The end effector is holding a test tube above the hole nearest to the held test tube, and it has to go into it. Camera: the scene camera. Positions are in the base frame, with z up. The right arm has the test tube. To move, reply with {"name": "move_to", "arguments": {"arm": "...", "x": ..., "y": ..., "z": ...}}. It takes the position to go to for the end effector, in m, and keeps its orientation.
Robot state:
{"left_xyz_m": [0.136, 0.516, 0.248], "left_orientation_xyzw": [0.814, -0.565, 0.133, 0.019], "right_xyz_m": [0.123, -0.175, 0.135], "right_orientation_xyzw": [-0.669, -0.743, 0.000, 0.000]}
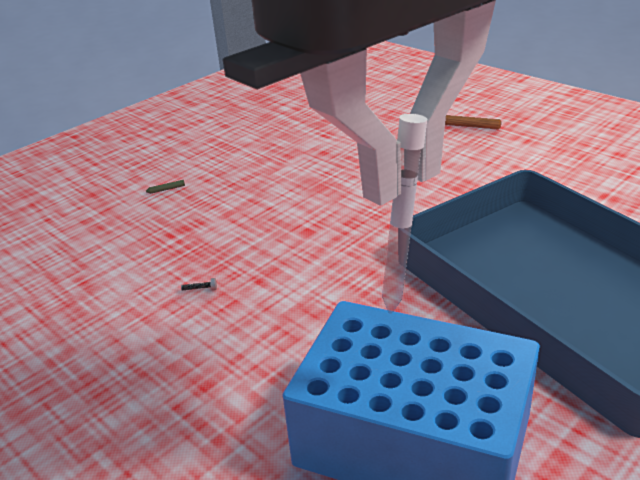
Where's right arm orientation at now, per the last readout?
[-0.669, -0.743, 0.000, 0.000]

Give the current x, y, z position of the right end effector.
[0.123, -0.175, 0.135]
